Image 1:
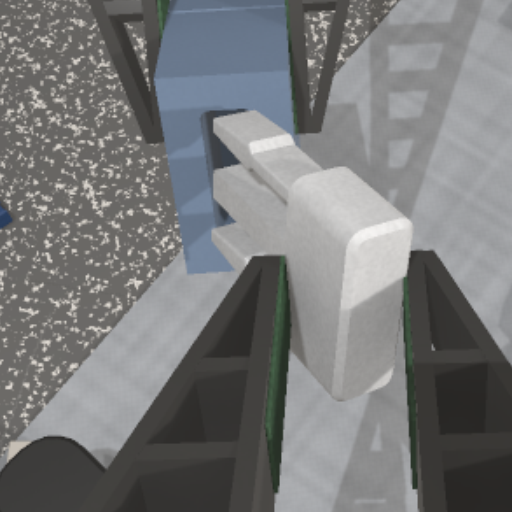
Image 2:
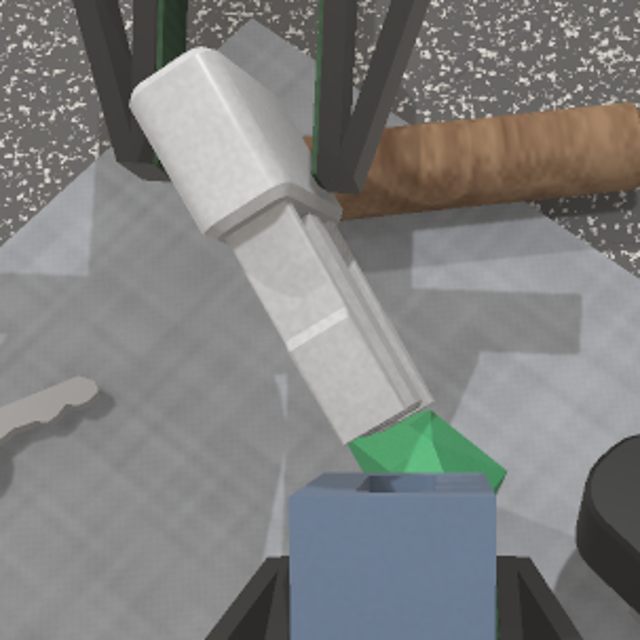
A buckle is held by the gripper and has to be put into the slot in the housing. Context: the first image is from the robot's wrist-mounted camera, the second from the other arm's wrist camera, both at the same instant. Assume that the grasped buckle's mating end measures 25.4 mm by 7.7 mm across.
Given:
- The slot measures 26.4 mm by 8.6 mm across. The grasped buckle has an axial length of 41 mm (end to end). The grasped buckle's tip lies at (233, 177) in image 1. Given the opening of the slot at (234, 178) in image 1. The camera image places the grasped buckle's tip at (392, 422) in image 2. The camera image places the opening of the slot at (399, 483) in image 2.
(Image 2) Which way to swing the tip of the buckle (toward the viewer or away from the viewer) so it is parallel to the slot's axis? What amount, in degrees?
4 degrees away
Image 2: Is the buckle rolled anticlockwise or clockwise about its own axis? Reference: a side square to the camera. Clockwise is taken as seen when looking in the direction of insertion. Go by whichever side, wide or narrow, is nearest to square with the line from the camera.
clockwise
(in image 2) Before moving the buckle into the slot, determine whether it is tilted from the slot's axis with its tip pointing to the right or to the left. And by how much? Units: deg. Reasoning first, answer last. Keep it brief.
Tip at (392, 422)
30 mm back along its center line: (257, 184)
If it were straight, that would be at (390, 146)
The difference has a component of 134.3 px to the left
At about 9.13 px/mm, that's 134.3 / 9.13 = 14.7 mm
Its back end leans asin(14.7 / 30) = 29° that way, so its tip points to the right
So: 29 degrees right
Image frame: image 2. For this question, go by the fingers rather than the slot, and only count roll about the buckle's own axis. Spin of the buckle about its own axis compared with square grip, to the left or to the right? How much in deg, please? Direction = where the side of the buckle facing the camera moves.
9 degrees left
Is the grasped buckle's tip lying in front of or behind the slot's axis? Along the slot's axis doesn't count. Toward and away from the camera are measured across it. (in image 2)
in front
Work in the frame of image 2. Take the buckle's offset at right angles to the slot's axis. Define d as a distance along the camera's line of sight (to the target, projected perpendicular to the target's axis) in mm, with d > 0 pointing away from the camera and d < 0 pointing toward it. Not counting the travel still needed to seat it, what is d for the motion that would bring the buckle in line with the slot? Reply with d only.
4.7
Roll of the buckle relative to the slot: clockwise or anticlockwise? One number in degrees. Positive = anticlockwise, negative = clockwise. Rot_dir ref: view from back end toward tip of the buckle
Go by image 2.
-8
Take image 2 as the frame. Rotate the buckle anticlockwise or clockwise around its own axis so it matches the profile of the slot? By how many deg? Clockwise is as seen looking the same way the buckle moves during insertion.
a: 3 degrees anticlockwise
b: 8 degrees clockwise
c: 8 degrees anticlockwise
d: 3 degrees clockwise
c
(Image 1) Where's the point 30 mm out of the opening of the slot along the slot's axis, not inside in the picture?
(228, 287)
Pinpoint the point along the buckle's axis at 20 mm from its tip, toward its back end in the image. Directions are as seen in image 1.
(296, 239)
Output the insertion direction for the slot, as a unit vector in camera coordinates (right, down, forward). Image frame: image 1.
[-0.08, -0.59, 0.81]
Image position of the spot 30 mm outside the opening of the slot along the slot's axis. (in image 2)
(397, 220)
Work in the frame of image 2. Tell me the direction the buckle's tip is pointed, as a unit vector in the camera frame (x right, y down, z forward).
[0.49, 0.87, 0.09]
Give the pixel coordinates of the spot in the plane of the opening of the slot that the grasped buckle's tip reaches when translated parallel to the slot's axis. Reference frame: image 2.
(392, 486)
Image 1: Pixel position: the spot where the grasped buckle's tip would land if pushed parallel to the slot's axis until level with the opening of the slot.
(234, 154)
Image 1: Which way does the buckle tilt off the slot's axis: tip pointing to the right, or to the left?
left
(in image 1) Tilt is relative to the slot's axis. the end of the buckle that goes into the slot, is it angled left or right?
left
